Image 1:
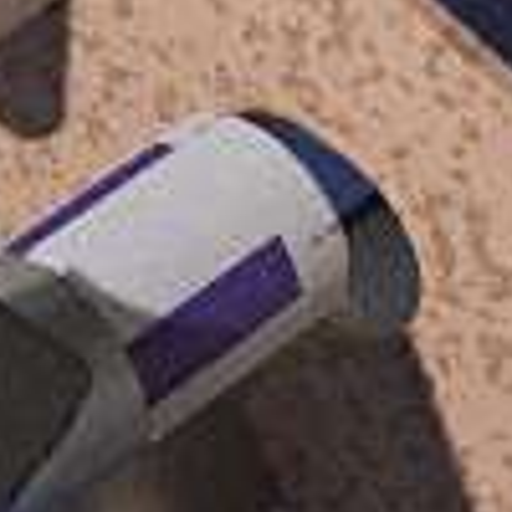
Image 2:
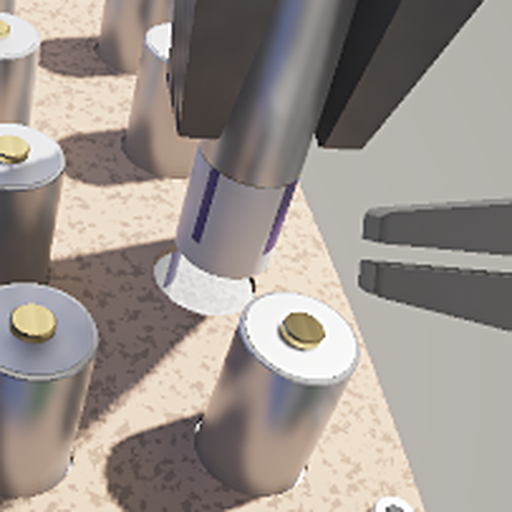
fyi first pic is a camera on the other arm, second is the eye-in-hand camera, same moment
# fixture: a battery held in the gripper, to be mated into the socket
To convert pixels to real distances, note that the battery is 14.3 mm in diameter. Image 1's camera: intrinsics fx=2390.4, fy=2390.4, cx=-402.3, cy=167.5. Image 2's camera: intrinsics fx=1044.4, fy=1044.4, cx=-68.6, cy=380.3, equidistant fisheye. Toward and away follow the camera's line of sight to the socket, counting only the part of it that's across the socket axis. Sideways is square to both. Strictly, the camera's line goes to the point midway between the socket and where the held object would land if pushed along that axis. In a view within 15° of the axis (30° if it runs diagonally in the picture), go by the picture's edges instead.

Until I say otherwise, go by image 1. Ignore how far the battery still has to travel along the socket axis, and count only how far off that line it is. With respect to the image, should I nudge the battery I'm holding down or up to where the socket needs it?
down
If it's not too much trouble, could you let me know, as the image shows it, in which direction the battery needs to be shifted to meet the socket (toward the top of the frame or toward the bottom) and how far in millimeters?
Toward the bottom of the frame, 3.3 mm
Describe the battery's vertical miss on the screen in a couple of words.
Too far up
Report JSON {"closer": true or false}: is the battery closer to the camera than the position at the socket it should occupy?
{"closer": true}
